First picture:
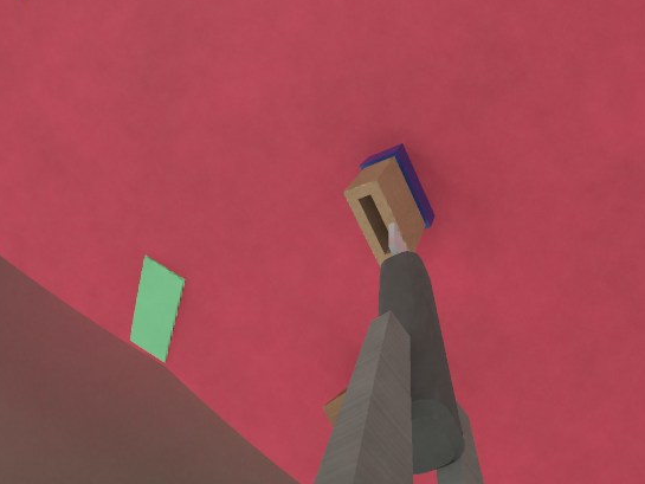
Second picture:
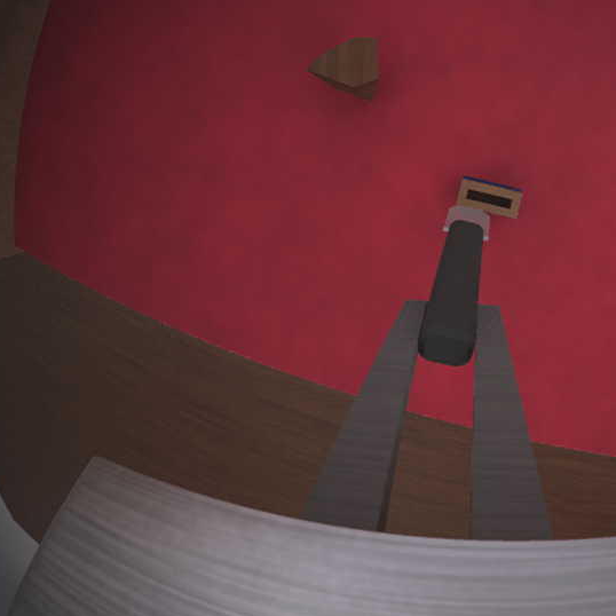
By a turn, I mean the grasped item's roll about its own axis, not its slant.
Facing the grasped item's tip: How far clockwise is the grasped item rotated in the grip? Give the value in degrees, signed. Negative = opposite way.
-10
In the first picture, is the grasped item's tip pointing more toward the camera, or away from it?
away
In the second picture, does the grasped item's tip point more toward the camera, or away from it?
away
